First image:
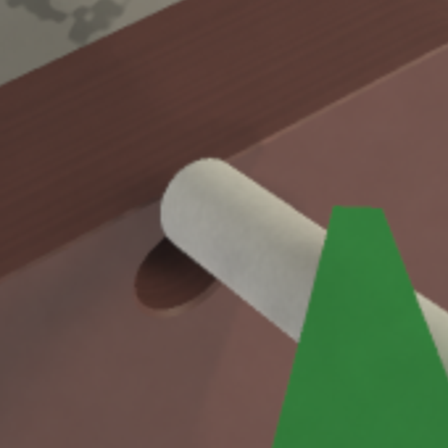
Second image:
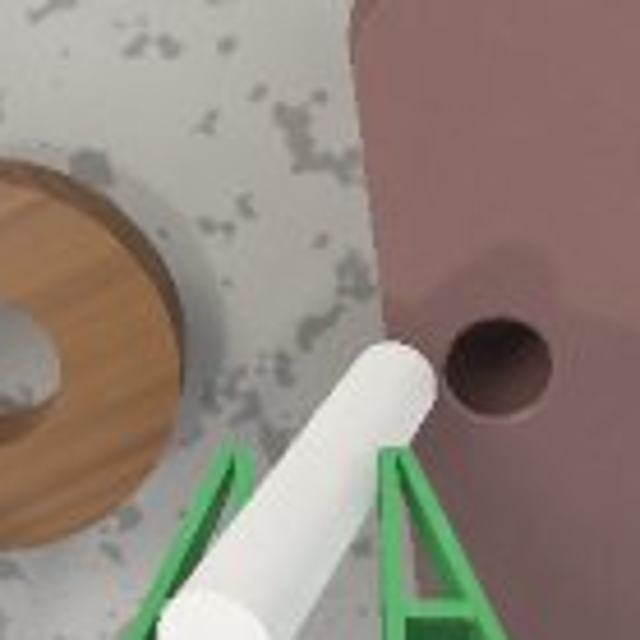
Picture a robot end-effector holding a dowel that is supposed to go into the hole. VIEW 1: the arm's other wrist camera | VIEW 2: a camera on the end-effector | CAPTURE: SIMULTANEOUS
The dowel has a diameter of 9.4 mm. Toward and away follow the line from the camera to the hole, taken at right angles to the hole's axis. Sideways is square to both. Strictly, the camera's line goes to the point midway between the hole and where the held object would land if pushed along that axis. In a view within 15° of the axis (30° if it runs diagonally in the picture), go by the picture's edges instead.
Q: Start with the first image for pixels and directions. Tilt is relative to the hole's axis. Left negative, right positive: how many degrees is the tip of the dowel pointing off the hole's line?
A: -8.7°

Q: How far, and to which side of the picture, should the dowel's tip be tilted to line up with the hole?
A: 8.7° to the right

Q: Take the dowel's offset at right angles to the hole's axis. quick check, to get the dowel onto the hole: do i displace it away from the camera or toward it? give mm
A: away from the camera, 11 mm

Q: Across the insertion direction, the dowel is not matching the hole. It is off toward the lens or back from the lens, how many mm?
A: Toward the lens, 11 mm.

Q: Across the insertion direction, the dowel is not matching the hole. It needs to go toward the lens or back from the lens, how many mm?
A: Back from the lens, 11 mm.

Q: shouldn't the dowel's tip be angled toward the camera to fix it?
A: yes

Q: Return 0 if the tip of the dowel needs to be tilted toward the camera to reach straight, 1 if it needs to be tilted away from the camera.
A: 0
